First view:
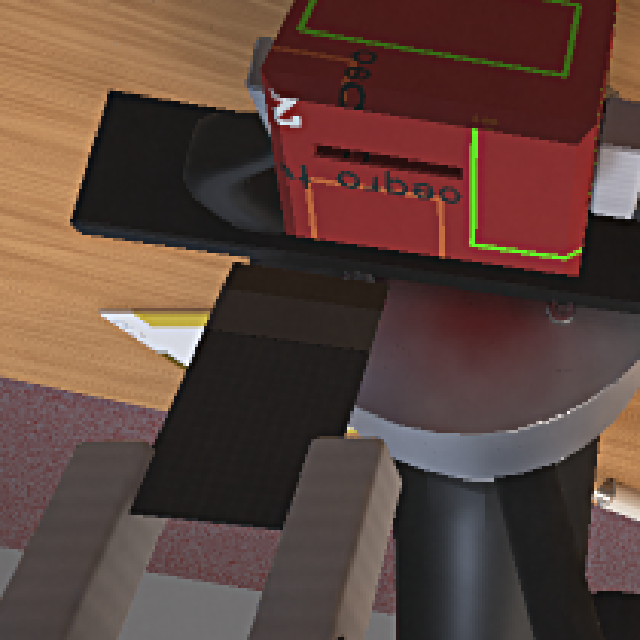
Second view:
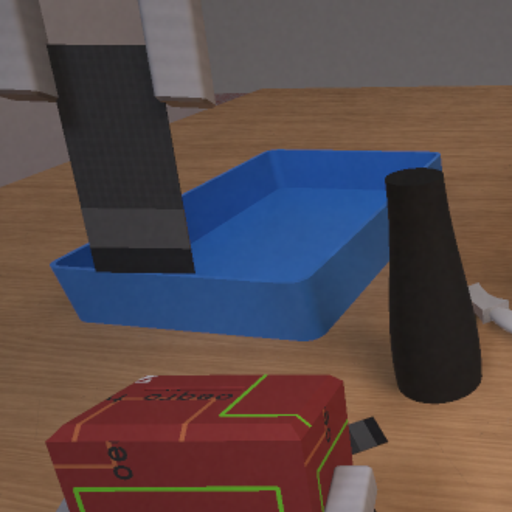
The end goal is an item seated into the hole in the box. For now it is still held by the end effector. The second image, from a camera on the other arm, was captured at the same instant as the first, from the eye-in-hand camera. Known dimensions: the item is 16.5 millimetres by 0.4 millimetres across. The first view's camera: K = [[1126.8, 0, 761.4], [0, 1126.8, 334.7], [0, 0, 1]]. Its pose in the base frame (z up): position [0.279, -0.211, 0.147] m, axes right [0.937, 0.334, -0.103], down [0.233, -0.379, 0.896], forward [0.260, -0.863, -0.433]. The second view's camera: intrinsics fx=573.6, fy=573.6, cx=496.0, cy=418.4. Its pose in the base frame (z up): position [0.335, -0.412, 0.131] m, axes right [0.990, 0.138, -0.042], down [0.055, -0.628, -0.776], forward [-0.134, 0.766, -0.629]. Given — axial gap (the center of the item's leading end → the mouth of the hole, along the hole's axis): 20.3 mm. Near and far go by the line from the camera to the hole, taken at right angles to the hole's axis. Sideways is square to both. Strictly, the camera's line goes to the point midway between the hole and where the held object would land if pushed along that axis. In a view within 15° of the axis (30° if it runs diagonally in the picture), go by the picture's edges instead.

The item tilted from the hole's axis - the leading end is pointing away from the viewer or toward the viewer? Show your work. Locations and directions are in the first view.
Leading end at (312, 274)
30 mm back along its center line: (229, 502)
If it were straight, that would be at (226, 508)
The difference has a component of 6.8 px toward the viewer
At about 5.34 px/mm, that's 6.8 / 5.34 = 1.3 mm
Its rear end leans asin(1.3 / 30) = 2° that way, so its leading end points away from the viewer
Answer: Away
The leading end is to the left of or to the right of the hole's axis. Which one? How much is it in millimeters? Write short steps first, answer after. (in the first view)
Leading end at (312, 274), hole at (388, 162)
Gap along the axis ≈ 20.3 mm
Pushed straight in, it lands at (357, 154)
Its miss has a component of 32.0 px to the left
Scale that way ≈ 8.74 px/mm
Offset = 32.0 / 8.74 = 3.7 mm
Answer: 3.7 mm left
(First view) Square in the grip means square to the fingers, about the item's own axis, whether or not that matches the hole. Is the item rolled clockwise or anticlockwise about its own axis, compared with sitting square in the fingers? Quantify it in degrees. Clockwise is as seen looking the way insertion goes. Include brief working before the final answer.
Across its leading end, its midline runs from (236, 263) to (387, 286)
Square in the fingers, that would run from (240, 275) to (384, 273)
So it's rolled about 14° clockwise
Answer: 14° clockwise
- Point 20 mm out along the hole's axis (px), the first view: (348, 280)
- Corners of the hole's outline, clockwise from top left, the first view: (313, 145), (461, 169), (460, 177), (314, 155)
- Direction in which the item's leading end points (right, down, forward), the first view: [-0.01, -0.74, 0.68]
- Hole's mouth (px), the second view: (192, 388)
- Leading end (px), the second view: (145, 273)
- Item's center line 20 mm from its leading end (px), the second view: (118, 139)
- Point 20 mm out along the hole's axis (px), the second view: (166, 275)
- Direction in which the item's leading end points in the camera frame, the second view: [-0.01, 0.93, 0.36]
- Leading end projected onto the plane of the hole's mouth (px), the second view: (173, 388)
